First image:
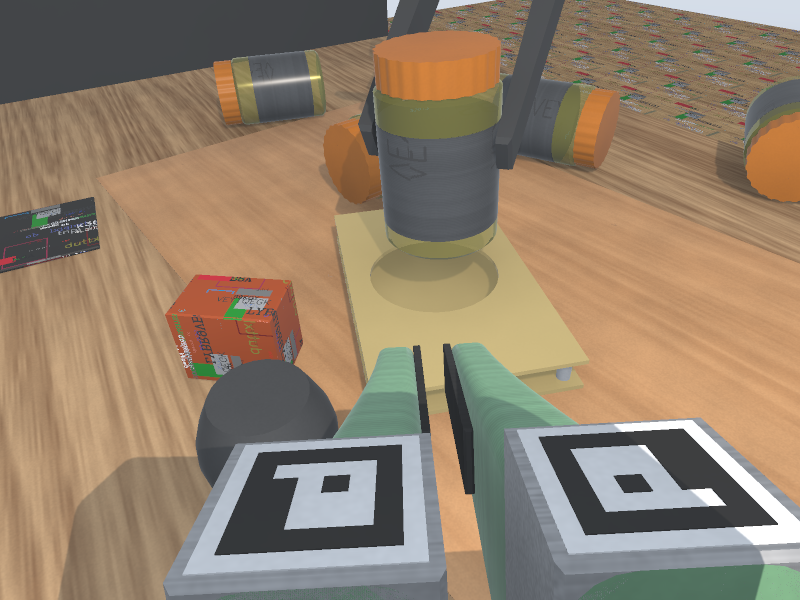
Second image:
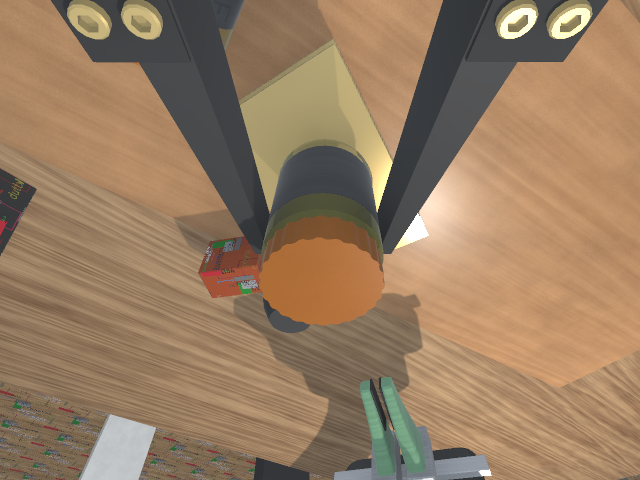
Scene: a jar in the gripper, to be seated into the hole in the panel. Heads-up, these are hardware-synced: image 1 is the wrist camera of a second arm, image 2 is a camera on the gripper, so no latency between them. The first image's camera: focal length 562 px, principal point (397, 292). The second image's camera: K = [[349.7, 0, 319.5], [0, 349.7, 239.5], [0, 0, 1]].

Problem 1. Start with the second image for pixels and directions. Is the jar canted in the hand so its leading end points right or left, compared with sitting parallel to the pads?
Right
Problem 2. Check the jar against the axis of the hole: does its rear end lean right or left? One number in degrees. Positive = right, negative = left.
-2
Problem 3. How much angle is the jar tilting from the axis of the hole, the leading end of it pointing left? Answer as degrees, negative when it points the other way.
-2
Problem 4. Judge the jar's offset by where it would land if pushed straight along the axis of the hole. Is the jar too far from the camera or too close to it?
Too close to the camera, by 11.3 mm.
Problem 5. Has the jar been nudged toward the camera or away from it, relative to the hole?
Toward it
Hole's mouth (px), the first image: (433, 272)
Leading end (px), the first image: (440, 232)
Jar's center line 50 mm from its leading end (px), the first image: (437, 116)
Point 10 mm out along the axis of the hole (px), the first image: (433, 252)
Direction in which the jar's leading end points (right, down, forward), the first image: [0.07, 0.80, 0.59]
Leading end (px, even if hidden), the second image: (325, 180)
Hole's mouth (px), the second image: (324, 186)
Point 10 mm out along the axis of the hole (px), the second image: (325, 195)
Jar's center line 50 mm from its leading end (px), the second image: (322, 241)
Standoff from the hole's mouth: 13.2 mm
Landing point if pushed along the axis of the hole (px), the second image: (324, 168)
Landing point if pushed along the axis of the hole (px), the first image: (440, 258)
